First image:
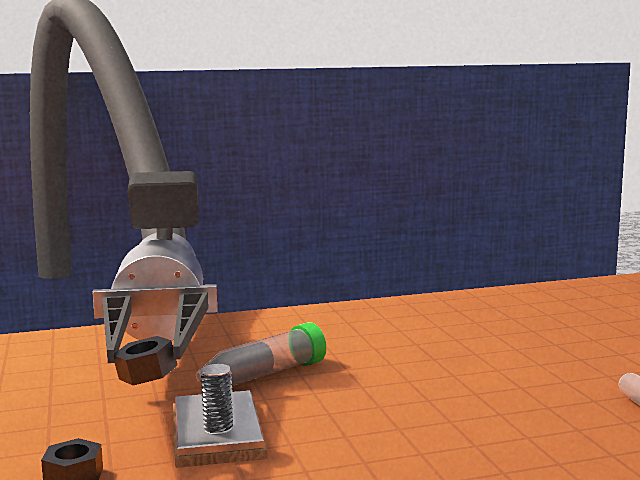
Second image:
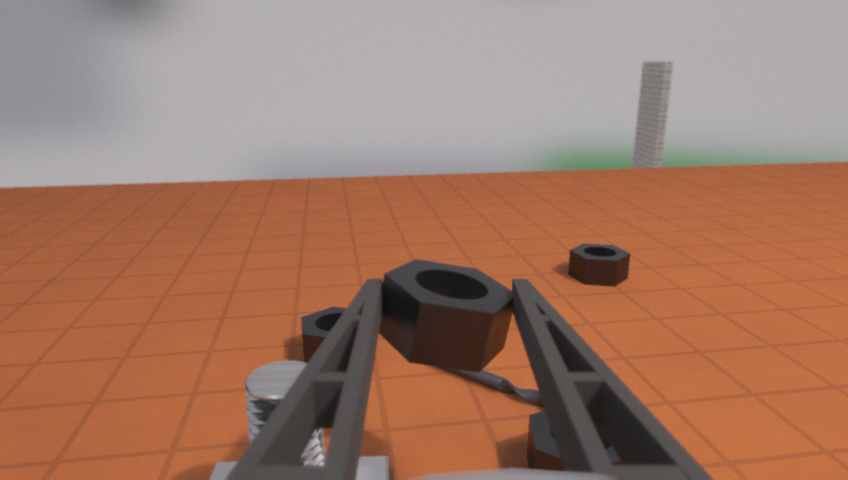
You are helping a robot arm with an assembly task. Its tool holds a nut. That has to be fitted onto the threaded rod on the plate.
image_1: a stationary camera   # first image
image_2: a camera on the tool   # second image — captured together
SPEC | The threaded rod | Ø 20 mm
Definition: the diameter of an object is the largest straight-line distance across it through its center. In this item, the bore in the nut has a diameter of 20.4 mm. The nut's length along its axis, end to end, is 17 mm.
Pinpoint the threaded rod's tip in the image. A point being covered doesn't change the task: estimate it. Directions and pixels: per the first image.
(216, 368)
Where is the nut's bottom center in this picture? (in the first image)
(148, 372)
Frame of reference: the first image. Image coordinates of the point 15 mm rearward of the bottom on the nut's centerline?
(142, 350)
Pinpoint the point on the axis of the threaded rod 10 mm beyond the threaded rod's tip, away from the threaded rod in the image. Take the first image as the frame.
(215, 354)
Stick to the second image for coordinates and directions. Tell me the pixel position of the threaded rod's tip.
(282, 377)
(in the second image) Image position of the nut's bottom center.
(439, 339)
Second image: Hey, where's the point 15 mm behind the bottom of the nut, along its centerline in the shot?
(450, 290)
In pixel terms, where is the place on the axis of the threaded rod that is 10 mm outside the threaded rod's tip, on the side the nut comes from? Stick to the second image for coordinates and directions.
(279, 342)
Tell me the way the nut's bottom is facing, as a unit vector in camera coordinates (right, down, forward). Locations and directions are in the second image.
[-0.18, 0.94, 0.29]
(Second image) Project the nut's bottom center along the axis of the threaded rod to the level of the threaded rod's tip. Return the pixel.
(439, 354)
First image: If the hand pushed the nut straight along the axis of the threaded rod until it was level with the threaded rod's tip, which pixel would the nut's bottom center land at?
(148, 379)
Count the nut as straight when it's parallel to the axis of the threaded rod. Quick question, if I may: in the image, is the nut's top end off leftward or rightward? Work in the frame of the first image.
It is off 10° leftward.
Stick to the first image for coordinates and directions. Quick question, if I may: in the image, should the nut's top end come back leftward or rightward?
It should come back 10° rightward.
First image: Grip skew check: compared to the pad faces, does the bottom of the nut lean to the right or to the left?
right
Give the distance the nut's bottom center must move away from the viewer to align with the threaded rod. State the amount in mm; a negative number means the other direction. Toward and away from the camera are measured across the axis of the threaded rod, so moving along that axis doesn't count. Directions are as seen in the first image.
10.2
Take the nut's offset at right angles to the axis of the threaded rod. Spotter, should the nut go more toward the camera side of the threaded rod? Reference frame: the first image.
No
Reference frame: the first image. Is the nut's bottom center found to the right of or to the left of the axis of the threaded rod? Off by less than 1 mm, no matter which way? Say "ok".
left
